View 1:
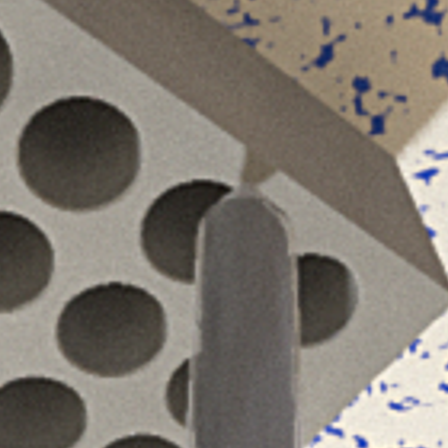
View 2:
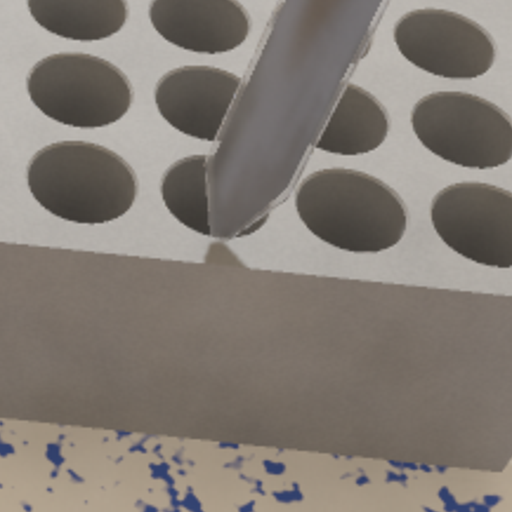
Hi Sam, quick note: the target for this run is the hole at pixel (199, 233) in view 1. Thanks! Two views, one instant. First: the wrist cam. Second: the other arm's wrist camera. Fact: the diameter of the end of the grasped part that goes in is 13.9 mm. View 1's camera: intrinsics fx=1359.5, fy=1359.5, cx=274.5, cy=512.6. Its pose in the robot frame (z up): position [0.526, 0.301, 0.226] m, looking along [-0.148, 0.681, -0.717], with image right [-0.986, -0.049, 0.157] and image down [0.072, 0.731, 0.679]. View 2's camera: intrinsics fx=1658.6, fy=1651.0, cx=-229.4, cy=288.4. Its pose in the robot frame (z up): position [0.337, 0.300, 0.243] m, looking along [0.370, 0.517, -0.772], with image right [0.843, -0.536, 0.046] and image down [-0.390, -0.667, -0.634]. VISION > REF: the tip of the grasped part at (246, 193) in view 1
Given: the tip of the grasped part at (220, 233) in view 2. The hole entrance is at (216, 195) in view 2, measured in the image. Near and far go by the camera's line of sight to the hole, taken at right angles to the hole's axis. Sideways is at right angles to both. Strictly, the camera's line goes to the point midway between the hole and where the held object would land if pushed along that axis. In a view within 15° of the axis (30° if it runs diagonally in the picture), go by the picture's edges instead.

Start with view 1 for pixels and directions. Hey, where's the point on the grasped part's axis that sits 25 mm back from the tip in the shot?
(246, 290)

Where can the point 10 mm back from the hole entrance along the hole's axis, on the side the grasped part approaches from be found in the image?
(207, 269)

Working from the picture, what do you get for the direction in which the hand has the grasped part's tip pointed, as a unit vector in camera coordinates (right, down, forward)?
[-0.01, -0.70, 0.72]

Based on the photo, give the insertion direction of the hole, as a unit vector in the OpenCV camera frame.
[-0.16, -0.68, 0.72]

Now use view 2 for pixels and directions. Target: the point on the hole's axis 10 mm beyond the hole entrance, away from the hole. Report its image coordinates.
(232, 152)

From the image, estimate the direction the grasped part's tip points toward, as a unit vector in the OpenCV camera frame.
[-0.16, 0.70, 0.70]

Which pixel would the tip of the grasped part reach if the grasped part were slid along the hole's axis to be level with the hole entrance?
(217, 241)

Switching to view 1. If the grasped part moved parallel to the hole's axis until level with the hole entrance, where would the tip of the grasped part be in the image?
(245, 187)

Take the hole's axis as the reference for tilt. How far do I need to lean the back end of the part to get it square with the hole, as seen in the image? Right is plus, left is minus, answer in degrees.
8°

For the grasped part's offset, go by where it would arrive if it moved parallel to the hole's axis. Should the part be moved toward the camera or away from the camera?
away from the camera

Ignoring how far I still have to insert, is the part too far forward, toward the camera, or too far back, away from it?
It's too far forward.

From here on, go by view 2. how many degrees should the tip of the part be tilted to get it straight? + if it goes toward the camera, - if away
-8°

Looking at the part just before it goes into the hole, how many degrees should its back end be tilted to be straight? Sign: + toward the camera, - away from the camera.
+8°

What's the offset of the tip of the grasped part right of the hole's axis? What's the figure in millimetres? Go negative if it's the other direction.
3
